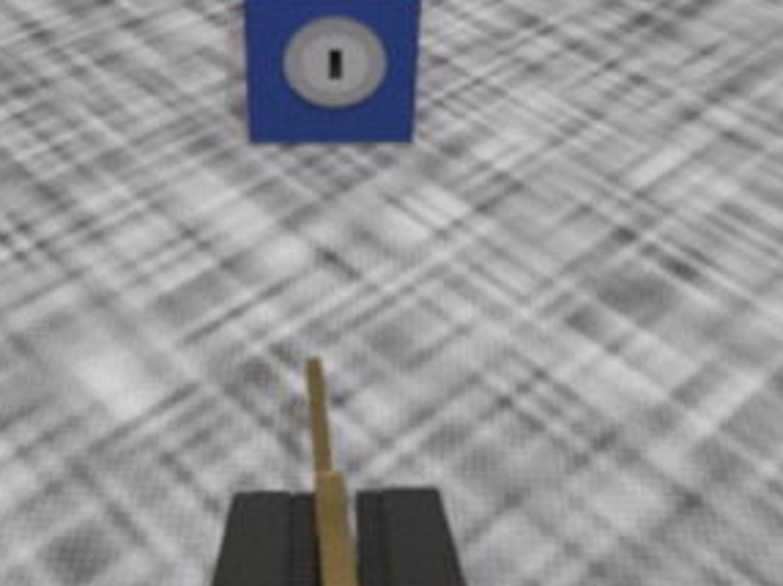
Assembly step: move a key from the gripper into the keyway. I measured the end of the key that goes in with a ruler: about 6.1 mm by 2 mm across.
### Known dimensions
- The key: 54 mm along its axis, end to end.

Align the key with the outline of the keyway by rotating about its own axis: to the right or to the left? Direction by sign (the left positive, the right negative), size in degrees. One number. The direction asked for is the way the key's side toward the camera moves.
-1
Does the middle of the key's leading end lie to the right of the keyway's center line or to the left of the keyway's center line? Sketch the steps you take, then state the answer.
Tip at (312, 362), keyway at (335, 64)
Gap along the axis ≈ 73.2 mm
Pushed straight in, it lands at (311, 62)
Its miss has a component of 23.7 px to the left
Scale that way ≈ 5.52 px/mm
Offset = 23.7 / 5.52 = 4.3 mm
Answer: left
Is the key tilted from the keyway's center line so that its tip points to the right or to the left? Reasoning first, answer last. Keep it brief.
Tip at (312, 362)
30 mm back along its center line: (330, 546)
If it were straight, that would be at (313, 564)
The difference has a component of 17.1 px to the right
At about 9.16 px/mm, that's 17.1 / 9.16 = 1.9 mm
Its rear end leans asin(1.9 / 30) = 4° that way, so its tip points to the left
Answer: left
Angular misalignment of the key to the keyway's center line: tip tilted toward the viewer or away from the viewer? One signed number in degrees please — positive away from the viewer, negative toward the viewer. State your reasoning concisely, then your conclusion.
If it were straight, the key would be seen about 47° from end-on
It's seen about 41° from end-on
Its rear end leans 47 - 41 = 6° toward the viewer, so its tip points away from the viewer
Answer: 6
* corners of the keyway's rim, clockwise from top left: (328, 48), (341, 48), (341, 79), (328, 79)
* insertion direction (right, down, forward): [-0.03, -0.59, 0.81]
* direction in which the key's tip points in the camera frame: [-0.10, -0.51, 0.86]
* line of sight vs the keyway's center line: 32 degrees
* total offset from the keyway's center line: 4.3 mm
